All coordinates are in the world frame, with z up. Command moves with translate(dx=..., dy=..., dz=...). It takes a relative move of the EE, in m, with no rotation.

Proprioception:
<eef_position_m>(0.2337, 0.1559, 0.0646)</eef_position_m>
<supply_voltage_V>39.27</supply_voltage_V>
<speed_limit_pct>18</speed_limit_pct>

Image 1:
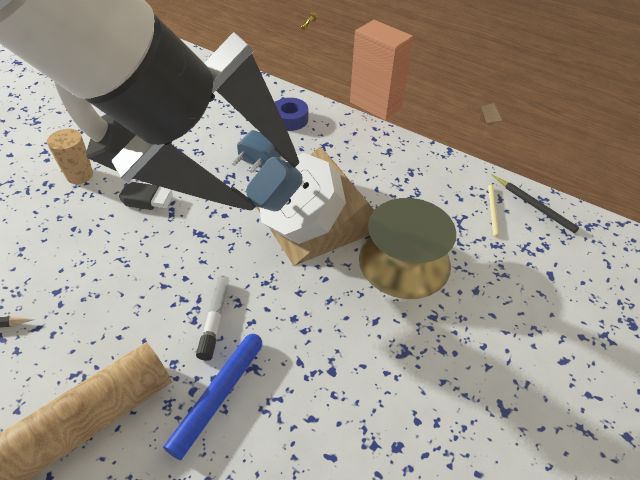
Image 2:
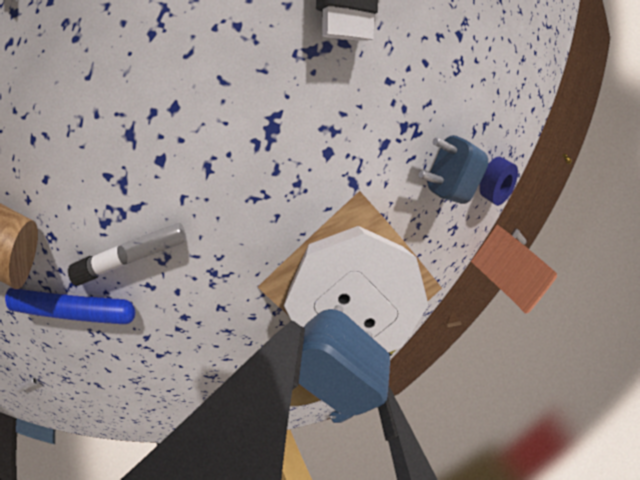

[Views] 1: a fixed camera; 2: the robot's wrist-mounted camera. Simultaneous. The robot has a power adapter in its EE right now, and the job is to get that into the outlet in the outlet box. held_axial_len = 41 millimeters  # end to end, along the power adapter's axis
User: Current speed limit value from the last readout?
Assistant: 18%
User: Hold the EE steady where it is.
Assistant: translate(dx=0.0000, dy=0.0000, dz=0.0000)
